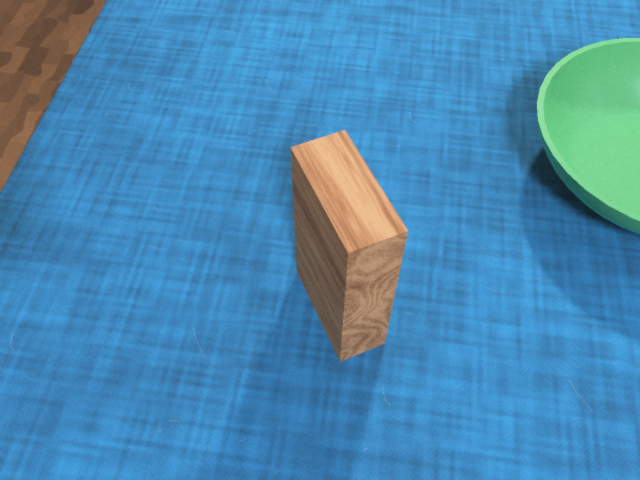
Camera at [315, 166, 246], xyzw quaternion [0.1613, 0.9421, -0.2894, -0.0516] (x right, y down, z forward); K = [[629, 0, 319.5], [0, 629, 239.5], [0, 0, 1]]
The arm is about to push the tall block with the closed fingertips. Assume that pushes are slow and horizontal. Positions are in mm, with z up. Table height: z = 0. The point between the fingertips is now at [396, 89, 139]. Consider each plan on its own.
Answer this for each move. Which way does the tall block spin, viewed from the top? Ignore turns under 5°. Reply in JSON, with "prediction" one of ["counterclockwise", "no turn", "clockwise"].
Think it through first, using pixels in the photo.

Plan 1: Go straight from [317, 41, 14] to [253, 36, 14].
Center of mass: [342, 255]
Path: [209, 322] to [352, 269]
Looking along the push, its line passes 8 mm left of the center of mass.
Pushing on the left turns it clockwise.
Answer: {"prediction": "clockwise"}

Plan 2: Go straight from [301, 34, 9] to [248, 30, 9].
Center of mass: [342, 255]
Path: [245, 302] to [358, 260]
Looking along the push, its line passes 14 mm left of the center of mass.
Pushing on the left turns it clockwise.
Answer: {"prediction": "clockwise"}
